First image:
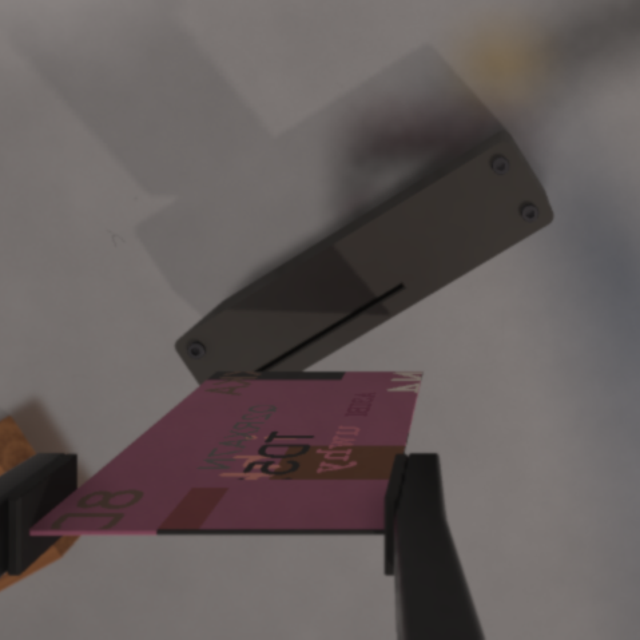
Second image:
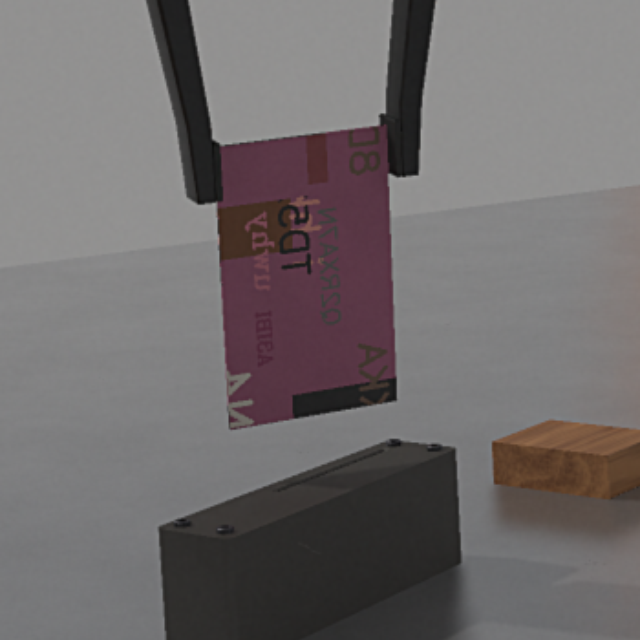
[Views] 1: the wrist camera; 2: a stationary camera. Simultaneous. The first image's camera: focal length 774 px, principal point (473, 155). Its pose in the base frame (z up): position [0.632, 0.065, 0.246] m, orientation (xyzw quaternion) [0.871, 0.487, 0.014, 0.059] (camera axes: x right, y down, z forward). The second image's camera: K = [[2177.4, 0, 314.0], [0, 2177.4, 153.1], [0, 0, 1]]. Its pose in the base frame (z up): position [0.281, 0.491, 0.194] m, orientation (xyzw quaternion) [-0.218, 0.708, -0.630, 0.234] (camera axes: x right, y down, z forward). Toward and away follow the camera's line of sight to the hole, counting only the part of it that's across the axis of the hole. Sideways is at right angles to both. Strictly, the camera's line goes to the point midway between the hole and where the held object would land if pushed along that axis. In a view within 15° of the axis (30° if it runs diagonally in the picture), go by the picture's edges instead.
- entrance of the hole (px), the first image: (321, 334)
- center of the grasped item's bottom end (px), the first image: (319, 373)
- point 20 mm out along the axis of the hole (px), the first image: (303, 361)
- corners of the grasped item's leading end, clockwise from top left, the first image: (222, 371), (417, 371), (417, 374), (222, 374)
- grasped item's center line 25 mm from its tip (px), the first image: (298, 403)
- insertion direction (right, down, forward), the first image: [0.03, -0.12, 0.99]
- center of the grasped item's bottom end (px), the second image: (314, 415)
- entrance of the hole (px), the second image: (332, 469)
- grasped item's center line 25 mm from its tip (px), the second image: (310, 335)
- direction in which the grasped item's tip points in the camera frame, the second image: [0.05, 0.97, 0.22]
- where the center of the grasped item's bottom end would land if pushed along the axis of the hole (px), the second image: (317, 467)
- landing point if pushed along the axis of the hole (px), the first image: (332, 350)
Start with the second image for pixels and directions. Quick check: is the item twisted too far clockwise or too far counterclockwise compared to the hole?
clockwise
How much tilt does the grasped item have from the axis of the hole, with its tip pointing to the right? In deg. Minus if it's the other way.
-1
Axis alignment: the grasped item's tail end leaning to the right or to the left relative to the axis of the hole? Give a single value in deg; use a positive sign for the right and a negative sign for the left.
+1
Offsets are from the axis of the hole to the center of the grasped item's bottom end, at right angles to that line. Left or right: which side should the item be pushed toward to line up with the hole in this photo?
right
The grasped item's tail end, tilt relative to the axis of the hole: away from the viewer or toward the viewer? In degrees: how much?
7 degrees toward
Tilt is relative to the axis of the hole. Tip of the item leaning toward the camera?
No
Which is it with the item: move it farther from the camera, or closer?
Move it closer to the camera, 3.4 mm.
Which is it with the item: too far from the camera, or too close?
Too far from the camera, 3.4 mm.
